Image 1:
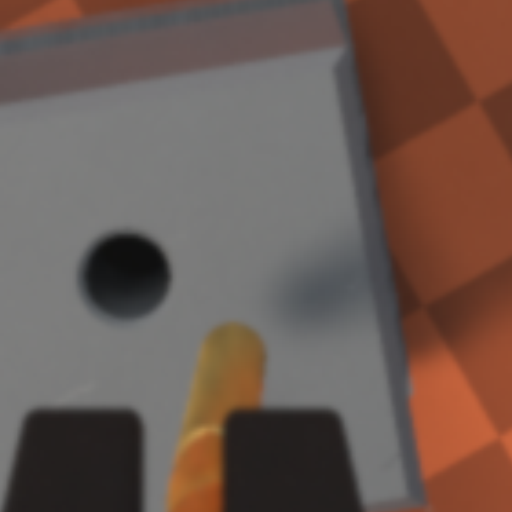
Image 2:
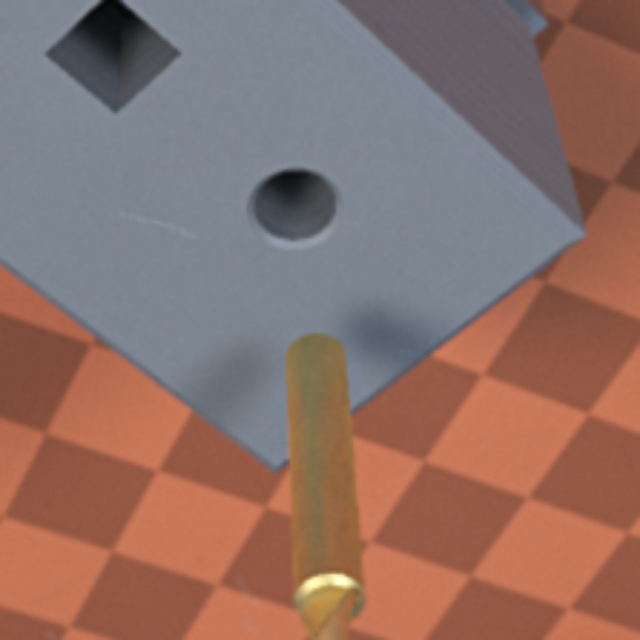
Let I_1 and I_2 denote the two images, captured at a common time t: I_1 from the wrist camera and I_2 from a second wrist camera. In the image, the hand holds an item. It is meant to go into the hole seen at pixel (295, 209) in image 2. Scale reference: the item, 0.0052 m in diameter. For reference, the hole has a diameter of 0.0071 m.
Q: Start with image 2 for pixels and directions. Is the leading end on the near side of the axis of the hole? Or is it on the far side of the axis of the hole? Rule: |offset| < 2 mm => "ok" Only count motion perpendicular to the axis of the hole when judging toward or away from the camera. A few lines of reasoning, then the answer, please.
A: Image 2: leading end at (315, 354), hole at (295, 209)
Image 1: leading end at (233, 354), hole at (127, 278)
Let g be the gap along the axis, d the offset away from image 2's camera, and s the offset to the right in image 2
s ≈ 0.8 mm
In image 2 it looks 12.5 mm out along the axis: 0.54 g + 0.84 d = 12.5
In image 1 it looks 9.4 mm across the axis (right is positive): 0.95 d + 0.31 s = 9.4
Solving: g = 8.2 mm, d = 9.6 mm
Final answer: far side

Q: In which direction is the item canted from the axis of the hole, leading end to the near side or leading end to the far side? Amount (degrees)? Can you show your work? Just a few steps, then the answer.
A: If it were straight, the item would be seen about 37° from end-on
It's seen about 35° from end-on
Its rear end leans 37 - 35 = 2° to the near side, so its leading end points to the far side
Final answer: 2° to the far side
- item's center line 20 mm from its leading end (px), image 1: (221, 421)
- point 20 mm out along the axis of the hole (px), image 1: (114, 336)
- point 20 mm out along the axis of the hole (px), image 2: (305, 349)
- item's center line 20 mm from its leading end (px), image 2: (324, 502)
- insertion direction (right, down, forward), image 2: [-0.03, -0.64, 0.77]
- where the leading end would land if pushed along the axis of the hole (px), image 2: (311, 300)
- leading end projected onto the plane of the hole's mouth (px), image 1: (233, 329)

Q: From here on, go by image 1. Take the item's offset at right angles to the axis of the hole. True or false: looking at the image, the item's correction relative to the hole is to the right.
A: False
